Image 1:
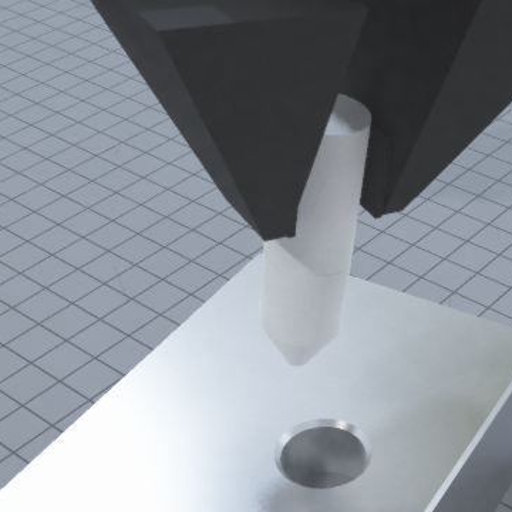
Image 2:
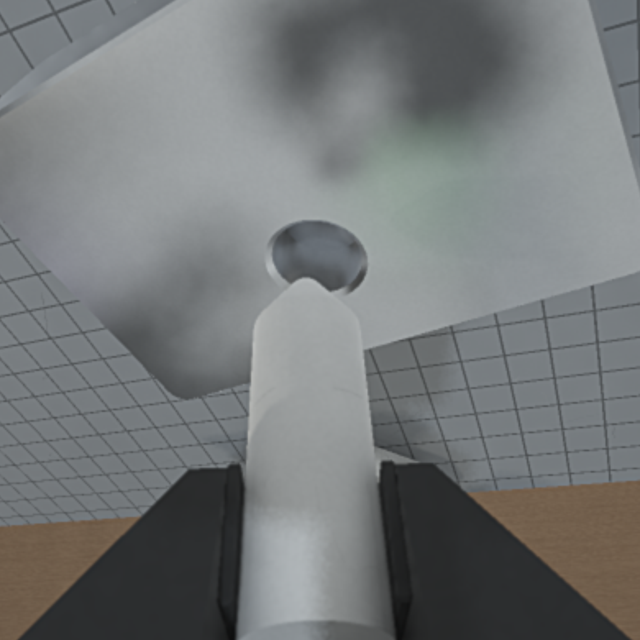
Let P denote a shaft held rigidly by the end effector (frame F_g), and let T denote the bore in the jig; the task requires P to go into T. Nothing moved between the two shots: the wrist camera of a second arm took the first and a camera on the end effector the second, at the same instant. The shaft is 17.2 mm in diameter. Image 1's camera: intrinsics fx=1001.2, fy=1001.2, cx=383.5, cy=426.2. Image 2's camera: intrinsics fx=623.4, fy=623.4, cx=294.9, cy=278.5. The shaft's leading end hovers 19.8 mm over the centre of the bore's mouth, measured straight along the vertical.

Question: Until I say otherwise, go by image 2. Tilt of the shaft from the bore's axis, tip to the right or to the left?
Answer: Left
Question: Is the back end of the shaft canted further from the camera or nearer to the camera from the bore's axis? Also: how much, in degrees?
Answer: 1.7° further
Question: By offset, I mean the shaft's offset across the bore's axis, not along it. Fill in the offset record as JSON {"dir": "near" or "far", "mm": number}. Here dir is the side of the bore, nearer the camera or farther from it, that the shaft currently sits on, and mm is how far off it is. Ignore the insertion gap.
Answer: {"dir": "near", "mm": 9.9}
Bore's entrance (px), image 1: (323, 452)
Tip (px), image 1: (296, 359)
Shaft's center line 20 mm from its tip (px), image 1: (304, 281)
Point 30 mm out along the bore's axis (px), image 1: (316, 348)
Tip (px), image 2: (305, 288)
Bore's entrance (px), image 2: (315, 262)
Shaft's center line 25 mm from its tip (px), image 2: (309, 408)
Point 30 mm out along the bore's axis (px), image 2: (297, 371)
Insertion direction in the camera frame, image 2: [0.13, -0.64, 0.76]
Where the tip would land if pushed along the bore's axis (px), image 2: (317, 223)
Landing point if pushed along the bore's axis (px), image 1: (302, 425)
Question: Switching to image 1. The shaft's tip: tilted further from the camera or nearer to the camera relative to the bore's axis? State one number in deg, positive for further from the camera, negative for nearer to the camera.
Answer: -1.1
